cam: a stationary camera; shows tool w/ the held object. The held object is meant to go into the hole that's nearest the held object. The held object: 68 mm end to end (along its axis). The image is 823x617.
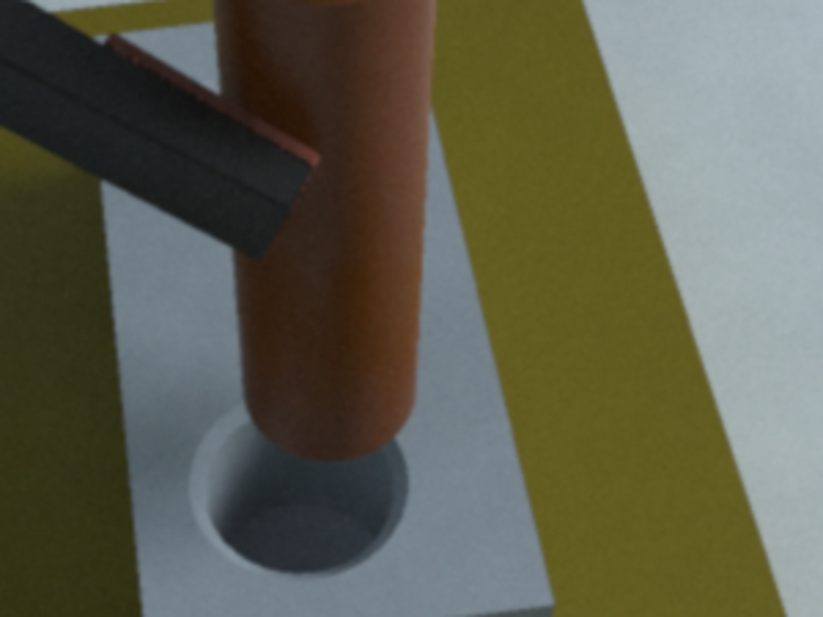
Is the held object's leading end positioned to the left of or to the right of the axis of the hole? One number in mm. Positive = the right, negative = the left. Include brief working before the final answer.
Lower end at (329, 394), hole at (298, 481)
Gap along the axis ≈ 8.6 mm
Pushed straight in, it lands at (330, 438)
Its miss has a component of 32.6 px to the right
Scale that way ≈ 9.33 px/mm
Offset = 32.6 / 9.33 = 3.5 mm
Answer: 3.5
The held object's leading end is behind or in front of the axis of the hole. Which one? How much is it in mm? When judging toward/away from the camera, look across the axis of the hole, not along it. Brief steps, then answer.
Lower end at (329, 394), hole at (298, 481)
Gap along the axis ≈ 8.6 mm
Pushed straight in, it lands at (330, 438)
Its miss has a component of 42.0 px away from the viewer
Scale that way ≈ 8.05 px/mm
Offset = 42.0 / 8.05 = 5.2 mm
Answer: 5.2 mm behind
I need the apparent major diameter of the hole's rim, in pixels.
190
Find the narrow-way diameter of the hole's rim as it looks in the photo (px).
165
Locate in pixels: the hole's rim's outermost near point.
(300, 566)
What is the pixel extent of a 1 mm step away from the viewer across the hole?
8.2
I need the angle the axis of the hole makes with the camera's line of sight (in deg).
31
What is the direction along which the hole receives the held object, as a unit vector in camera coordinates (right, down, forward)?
[0.05, 0.64, 0.77]
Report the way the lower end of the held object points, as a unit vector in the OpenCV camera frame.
[0.05, 0.64, 0.77]
